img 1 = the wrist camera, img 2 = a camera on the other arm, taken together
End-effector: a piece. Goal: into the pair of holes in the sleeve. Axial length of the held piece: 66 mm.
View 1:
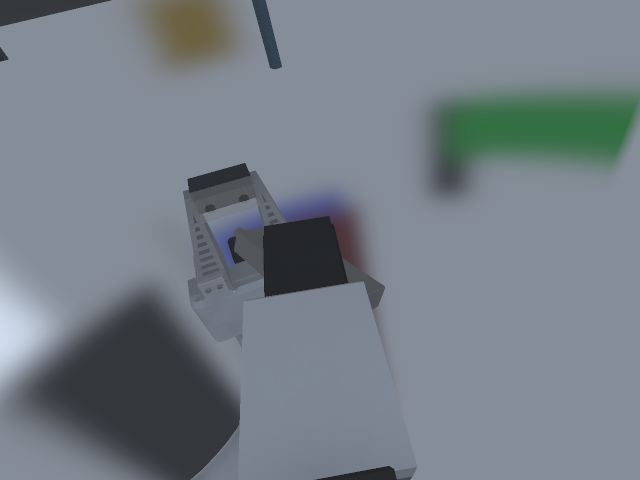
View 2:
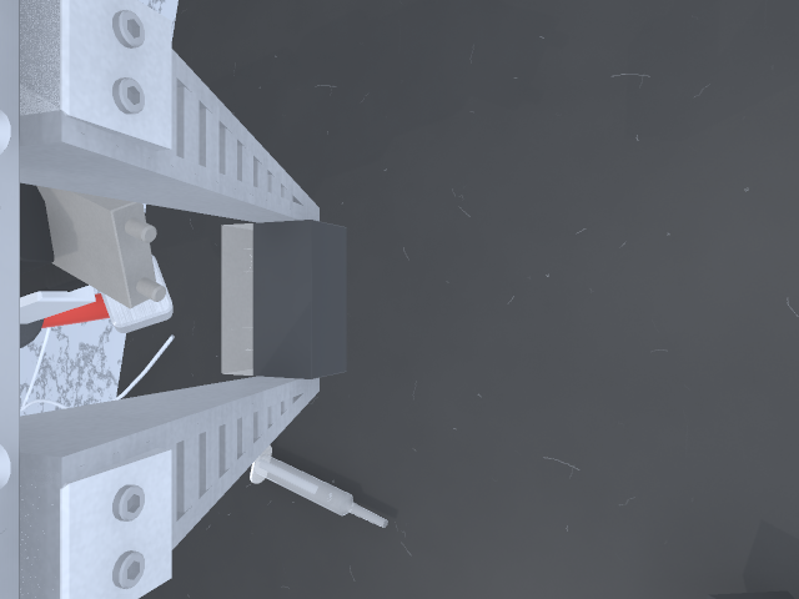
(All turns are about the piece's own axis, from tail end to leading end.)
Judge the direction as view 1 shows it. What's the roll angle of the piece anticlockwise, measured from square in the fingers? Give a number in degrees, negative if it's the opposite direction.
-30

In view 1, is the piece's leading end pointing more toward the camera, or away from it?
away
